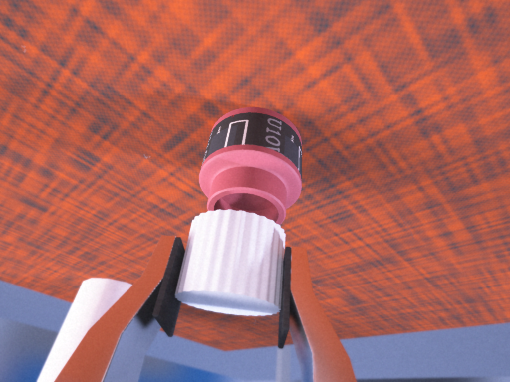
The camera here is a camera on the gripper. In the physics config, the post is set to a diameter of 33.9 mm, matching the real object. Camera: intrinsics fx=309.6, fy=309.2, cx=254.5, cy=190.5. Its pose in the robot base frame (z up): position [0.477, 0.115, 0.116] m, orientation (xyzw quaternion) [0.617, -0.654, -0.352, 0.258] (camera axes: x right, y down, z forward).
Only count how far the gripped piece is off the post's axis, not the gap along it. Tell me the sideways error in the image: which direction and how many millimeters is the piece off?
Left, 2.0 mm
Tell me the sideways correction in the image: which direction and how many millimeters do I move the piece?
Right, 2.0 mm
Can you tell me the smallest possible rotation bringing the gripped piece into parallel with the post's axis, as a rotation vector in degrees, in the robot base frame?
[1, 7, 0]
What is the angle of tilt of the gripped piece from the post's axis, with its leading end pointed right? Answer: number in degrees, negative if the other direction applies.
0
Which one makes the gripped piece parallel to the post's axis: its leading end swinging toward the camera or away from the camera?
away
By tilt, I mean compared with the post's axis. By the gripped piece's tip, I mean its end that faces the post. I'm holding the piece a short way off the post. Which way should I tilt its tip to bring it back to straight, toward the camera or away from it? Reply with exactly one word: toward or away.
away
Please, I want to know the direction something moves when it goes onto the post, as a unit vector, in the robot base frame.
[0.00, 0.00, -1.00]
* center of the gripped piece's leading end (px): (238, 231)
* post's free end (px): (246, 213)
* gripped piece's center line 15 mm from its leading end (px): (233, 267)
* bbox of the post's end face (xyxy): [208, 189, 284, 233]
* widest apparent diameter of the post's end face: 76 px
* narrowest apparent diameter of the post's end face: 43 px
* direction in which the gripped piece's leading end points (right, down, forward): [0.11, -0.85, 0.52]
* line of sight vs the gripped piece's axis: 67°
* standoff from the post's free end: 9.3 mm
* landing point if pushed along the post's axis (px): (241, 213)
